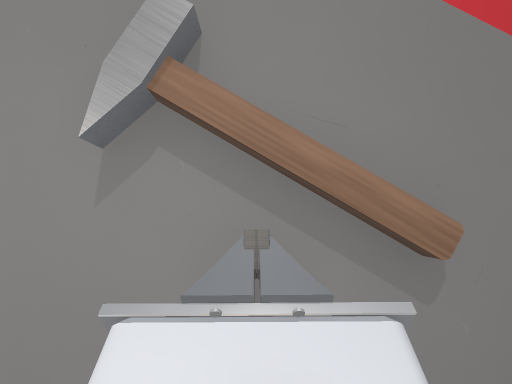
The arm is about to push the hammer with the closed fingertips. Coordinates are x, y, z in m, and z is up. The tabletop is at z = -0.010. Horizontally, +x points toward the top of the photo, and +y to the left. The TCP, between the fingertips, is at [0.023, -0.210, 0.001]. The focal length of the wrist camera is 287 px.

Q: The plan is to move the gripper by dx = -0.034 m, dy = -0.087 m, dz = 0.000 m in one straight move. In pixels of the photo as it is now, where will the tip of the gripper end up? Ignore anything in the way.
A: [408, 293]

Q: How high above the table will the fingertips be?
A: 0.011 m

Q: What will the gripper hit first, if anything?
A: Nothing
